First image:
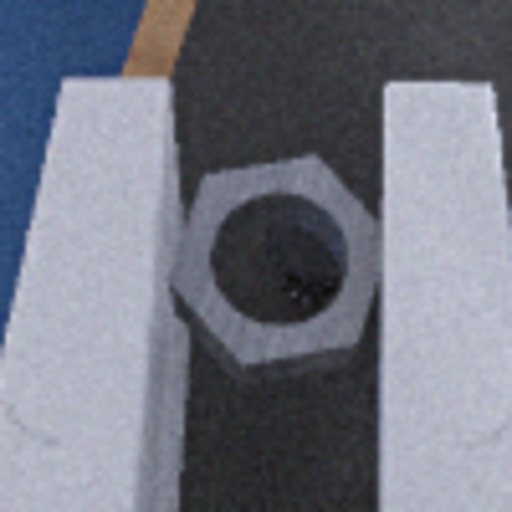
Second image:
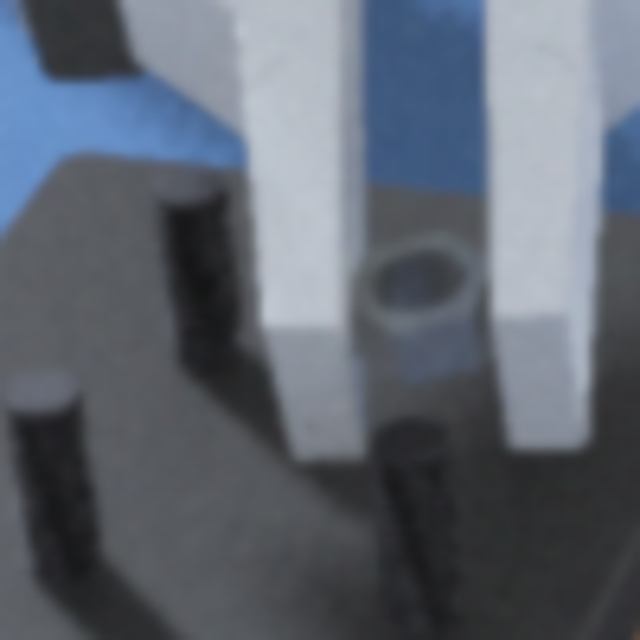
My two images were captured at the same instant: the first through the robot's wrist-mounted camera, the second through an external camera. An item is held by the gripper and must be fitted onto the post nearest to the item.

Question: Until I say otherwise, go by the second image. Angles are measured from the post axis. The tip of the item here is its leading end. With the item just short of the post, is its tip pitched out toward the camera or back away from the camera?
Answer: Back away from the camera

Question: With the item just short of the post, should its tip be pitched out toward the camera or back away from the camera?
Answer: Out toward the camera

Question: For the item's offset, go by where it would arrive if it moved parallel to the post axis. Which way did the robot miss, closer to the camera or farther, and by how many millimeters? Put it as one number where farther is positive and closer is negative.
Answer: +4 mm

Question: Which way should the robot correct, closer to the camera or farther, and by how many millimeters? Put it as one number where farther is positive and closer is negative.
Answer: -4 mm

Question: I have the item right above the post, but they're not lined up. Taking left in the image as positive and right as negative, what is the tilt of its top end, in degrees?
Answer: 5.0°

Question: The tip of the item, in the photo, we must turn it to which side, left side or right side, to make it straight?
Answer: left

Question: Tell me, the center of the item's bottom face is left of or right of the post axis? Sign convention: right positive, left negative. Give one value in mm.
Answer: 2

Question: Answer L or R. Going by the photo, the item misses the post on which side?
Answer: R
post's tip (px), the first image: (316, 225)
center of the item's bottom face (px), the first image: (275, 285)
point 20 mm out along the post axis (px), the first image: (306, 164)
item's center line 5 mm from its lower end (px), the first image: (279, 259)
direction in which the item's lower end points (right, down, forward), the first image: [-0.08, 0.28, 0.96]
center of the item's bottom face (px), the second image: (430, 337)
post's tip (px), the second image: (408, 437)
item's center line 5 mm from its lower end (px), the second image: (419, 282)
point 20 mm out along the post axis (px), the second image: (385, 191)
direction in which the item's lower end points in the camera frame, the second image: [0.16, 0.70, 0.69]
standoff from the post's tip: 6 mm
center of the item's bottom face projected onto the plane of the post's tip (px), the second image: (436, 406)
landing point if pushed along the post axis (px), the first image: (279, 297)

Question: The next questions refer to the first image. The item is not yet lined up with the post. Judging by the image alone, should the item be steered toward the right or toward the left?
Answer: Toward the right
